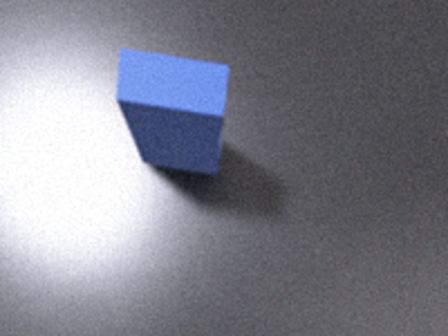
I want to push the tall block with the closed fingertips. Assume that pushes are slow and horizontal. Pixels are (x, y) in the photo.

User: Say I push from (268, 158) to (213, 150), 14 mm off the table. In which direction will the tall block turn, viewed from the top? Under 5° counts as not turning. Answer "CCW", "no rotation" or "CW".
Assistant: no rotation
